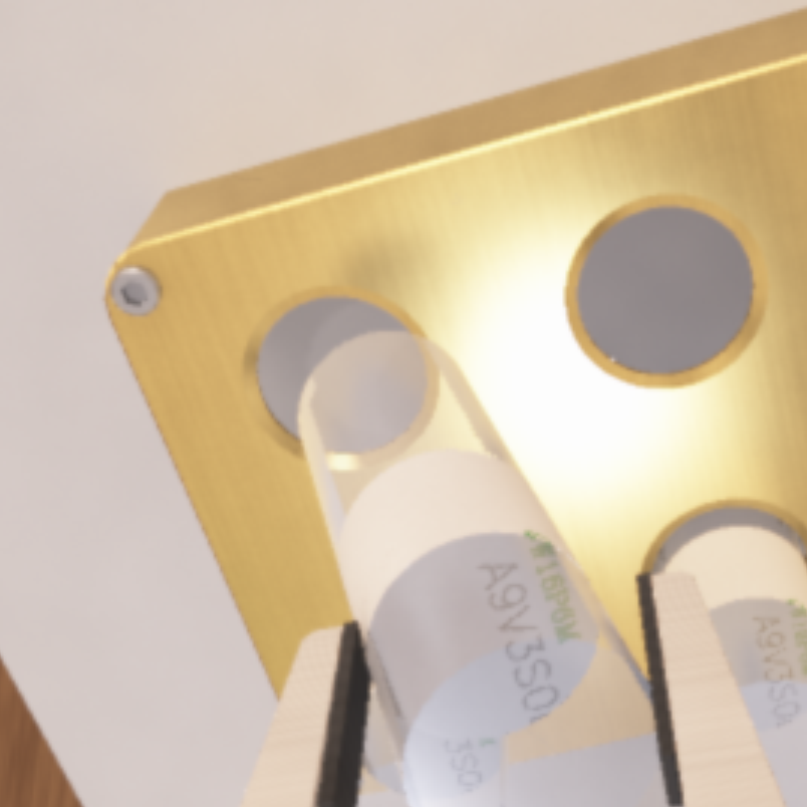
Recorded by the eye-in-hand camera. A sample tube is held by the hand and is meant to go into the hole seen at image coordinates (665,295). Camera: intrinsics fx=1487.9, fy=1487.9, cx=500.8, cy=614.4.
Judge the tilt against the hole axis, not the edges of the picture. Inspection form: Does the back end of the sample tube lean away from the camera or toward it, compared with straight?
The back end leans 2° toward the camera.
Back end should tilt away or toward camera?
away
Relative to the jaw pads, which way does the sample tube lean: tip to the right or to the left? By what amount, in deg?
14° left
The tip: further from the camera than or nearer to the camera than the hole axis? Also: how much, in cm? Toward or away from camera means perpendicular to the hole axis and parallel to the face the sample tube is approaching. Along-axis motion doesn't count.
0.8 cm further
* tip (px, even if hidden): (385, 413)
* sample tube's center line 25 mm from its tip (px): (421, 495)
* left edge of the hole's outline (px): (577, 297)
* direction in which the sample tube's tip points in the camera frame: [-0.23, -0.48, 0.85]
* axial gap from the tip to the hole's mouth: 1.9 cm
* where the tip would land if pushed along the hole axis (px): (396, 354)
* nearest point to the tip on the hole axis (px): (678, 350)
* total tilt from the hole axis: 14°
